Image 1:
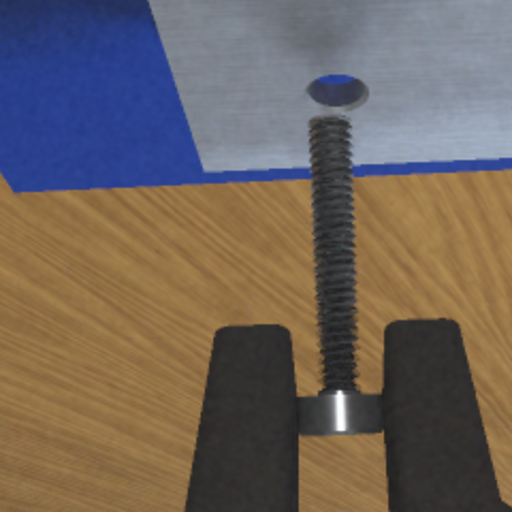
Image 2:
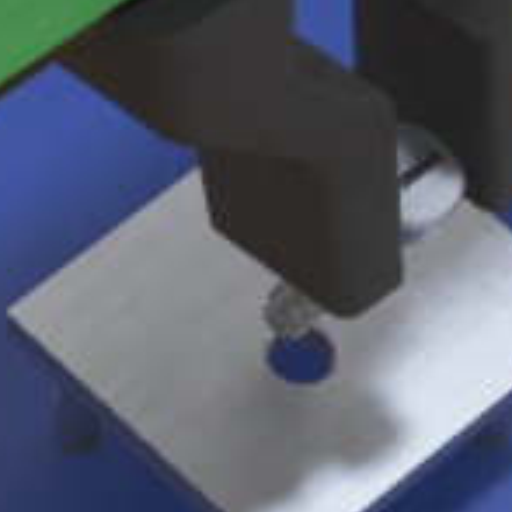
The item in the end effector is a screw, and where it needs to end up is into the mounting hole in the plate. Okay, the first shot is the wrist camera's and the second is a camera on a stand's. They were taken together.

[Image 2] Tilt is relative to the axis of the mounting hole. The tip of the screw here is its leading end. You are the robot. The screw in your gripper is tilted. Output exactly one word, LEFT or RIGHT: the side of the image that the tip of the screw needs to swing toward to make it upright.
RIGHT
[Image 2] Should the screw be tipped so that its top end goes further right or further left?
left
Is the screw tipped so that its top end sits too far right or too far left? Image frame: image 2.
right
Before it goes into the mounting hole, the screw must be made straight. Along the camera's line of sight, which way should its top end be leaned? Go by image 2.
Away from the camera
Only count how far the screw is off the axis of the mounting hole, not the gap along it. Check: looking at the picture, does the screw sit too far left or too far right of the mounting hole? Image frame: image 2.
Too far left
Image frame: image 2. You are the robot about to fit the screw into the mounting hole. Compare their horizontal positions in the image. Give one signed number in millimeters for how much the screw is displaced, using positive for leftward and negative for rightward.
+2 mm
